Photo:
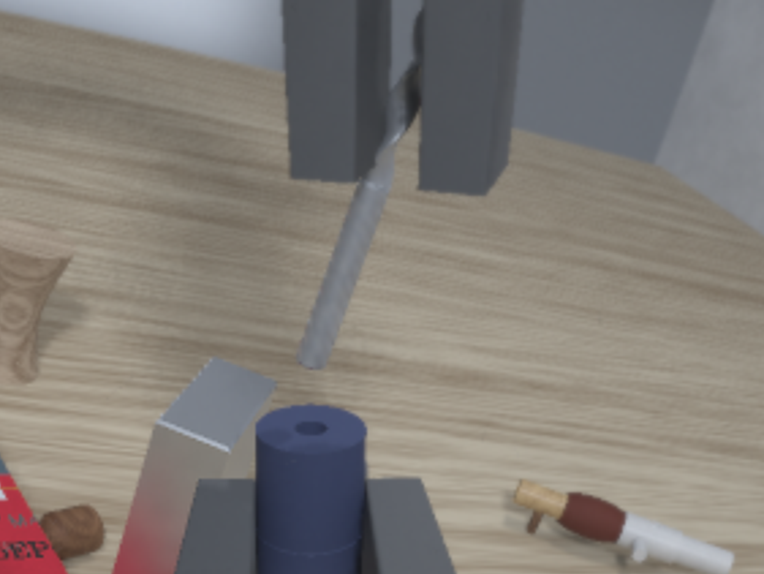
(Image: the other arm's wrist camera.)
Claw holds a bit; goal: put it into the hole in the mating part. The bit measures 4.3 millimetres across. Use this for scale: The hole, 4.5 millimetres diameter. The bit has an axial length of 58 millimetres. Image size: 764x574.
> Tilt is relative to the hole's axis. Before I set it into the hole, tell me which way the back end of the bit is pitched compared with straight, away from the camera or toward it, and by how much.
Away from the camera by 2.6°
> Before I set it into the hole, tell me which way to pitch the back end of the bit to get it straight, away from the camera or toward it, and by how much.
Toward the camera by 2.6°
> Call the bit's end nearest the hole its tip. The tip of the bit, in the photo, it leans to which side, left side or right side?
left
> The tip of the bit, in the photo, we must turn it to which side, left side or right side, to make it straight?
right
